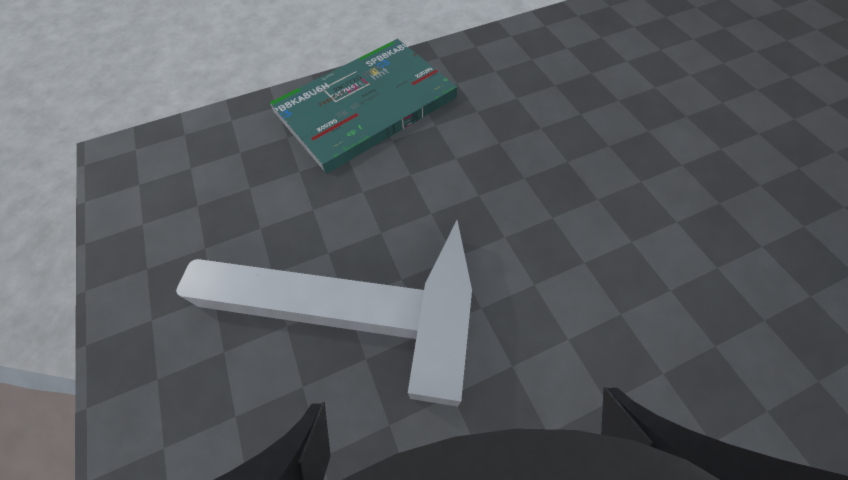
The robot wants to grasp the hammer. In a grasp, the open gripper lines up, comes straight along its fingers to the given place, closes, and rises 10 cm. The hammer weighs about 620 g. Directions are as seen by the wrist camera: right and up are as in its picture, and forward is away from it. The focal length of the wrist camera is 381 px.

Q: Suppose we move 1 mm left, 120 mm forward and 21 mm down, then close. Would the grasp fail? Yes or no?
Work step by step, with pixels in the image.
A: Open fingertips: (376, 365) and (506, 358)
Their height above the table: 11 mm
Way in: clear.
The fingers overlap it by 28 mm from their tips.
Width at the pads: 32 mm
Once gripped, the pads press on it head-on.
Weight: about 620 g
Center of mass: (431, 320)
The pads can hold that.
Answer: No

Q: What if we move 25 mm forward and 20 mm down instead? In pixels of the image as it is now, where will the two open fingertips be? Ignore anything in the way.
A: (346, 450) and (568, 438)

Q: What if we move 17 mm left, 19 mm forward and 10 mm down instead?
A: (291, 432) and (525, 420)
